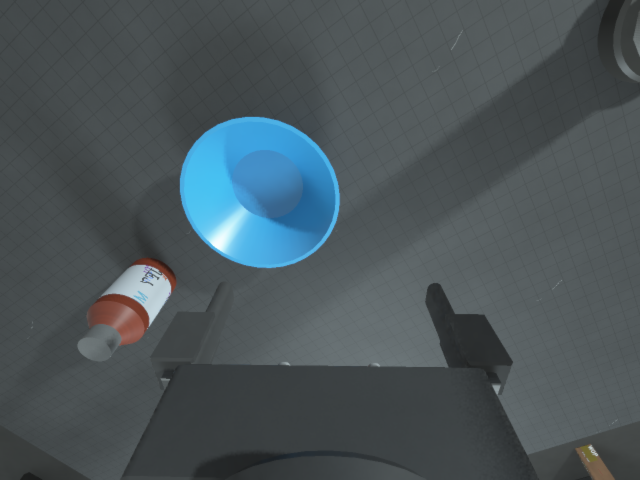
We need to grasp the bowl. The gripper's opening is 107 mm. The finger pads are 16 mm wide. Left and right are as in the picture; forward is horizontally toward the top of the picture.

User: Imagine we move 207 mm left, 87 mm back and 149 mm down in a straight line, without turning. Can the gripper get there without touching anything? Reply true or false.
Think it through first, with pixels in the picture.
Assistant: Path of the gripper's tip: (329, 294) to (135, 273)
Height above the table: 166 mm to 17 mm
After 232 mm, the body of the gripper hits the bottle at (94, 331).
Answer: false
